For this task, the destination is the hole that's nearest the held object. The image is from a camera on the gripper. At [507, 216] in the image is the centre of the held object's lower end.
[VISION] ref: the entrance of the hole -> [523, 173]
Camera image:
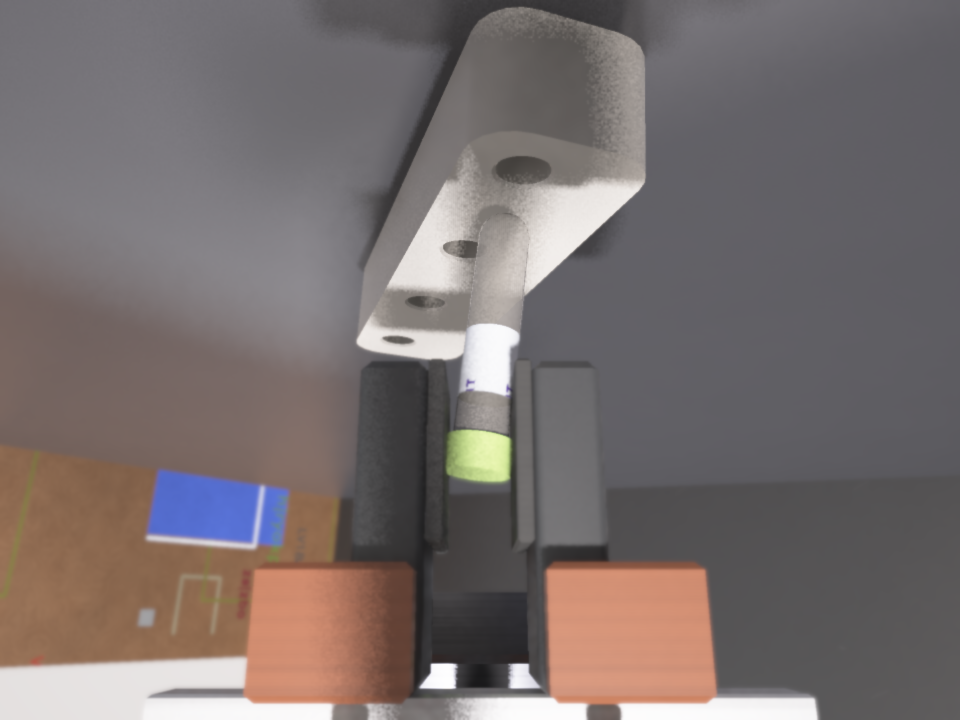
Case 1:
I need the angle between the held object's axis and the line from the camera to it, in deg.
59°
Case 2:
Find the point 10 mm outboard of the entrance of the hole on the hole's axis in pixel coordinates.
[520, 225]
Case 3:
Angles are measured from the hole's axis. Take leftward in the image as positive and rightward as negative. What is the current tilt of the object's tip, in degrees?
-3°
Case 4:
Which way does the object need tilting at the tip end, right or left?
Left
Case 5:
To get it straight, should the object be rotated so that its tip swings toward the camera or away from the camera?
Toward the camera
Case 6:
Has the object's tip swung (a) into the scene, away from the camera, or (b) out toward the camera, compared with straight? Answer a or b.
a
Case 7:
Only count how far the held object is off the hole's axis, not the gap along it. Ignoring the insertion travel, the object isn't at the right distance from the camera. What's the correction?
Bring it closer to the camera.
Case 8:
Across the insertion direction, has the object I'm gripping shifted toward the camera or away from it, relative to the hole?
It has shifted away from the camera.
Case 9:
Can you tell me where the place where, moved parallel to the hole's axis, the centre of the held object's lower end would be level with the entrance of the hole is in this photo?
[508, 179]
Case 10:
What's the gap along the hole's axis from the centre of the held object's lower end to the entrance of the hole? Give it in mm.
7.3 mm
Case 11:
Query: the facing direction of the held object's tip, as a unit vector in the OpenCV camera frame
[0.12, -0.93, 0.34]
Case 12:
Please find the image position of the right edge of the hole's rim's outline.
[551, 174]
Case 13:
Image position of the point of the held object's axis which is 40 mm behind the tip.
[480, 439]
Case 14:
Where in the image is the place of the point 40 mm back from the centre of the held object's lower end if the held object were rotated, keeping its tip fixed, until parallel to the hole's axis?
[495, 443]
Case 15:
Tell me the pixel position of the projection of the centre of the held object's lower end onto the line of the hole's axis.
[521, 210]
